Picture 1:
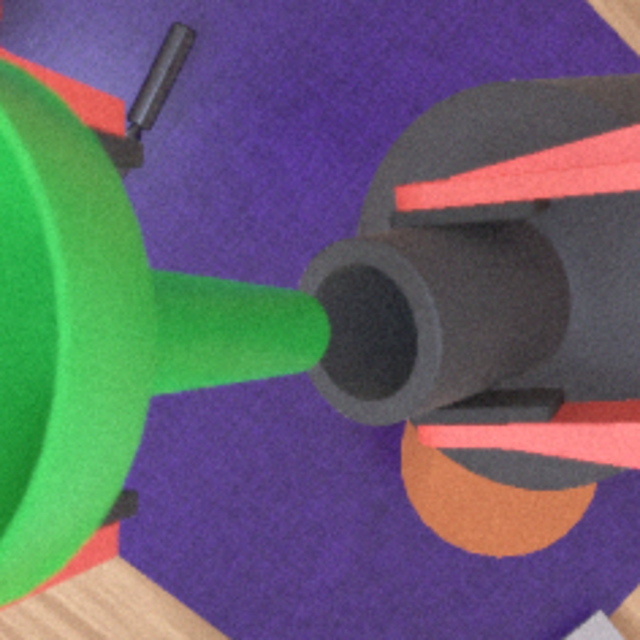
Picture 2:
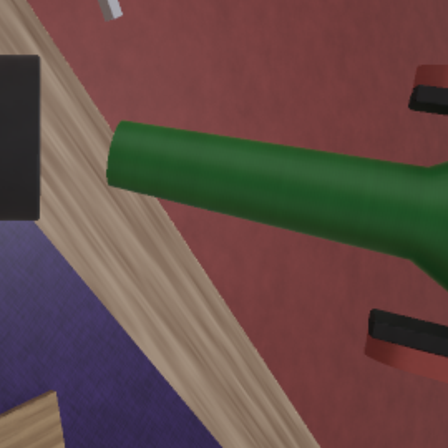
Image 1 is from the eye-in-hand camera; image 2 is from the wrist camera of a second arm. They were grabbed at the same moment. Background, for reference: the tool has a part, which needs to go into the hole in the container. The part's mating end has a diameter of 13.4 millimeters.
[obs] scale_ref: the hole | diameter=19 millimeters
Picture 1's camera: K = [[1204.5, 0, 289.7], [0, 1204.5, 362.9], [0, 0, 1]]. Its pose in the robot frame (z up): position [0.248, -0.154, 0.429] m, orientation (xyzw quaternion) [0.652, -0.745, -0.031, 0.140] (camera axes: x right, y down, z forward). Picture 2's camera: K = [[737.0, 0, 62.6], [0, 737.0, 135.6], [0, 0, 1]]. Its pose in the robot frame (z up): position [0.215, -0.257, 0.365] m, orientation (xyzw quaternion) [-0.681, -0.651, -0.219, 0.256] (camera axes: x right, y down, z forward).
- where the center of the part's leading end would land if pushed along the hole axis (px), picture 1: [352, 315]
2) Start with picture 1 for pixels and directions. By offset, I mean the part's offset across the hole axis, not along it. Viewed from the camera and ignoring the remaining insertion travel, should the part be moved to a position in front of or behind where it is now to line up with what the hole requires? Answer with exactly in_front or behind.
in_front
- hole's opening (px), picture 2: [40, 137]
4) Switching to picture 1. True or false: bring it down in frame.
True
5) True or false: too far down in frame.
False
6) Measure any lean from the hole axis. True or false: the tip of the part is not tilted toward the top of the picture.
True
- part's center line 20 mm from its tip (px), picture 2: [243, 178]
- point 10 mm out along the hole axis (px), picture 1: [312, 347]
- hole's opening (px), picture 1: [362, 333]
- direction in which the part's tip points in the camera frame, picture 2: [-0.94, -0.18, 0.30]
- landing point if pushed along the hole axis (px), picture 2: [40, 152]
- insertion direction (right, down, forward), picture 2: [-1.00, -0.01, -0.04]
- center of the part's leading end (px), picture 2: [116, 153]
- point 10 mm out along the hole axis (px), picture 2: [104, 138]
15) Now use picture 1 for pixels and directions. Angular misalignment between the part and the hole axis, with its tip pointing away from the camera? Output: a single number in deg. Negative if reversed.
22
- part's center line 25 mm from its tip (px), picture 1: [196, 331]
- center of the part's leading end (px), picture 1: [290, 331]
